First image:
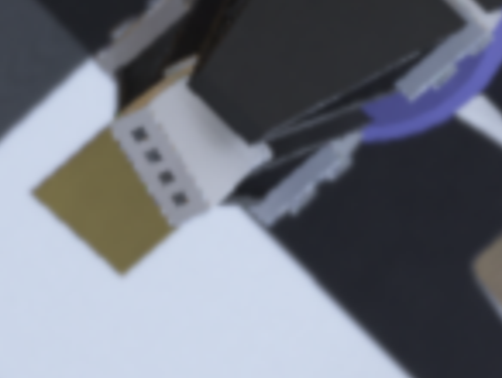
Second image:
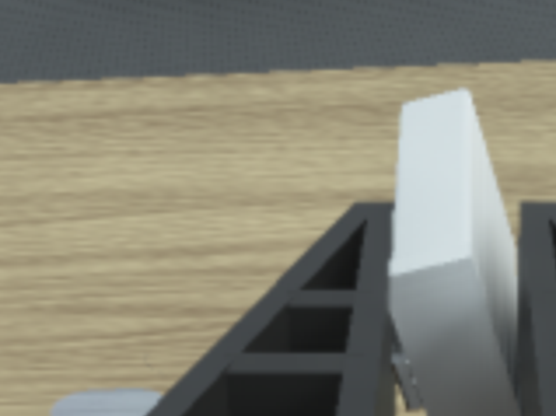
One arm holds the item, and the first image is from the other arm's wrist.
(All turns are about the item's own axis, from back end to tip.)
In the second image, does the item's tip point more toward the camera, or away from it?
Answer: away
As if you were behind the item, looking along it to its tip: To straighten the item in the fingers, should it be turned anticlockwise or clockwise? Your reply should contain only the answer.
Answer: clockwise
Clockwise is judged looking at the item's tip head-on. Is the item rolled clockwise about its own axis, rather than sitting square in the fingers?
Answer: yes
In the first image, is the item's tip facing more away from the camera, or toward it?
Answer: toward
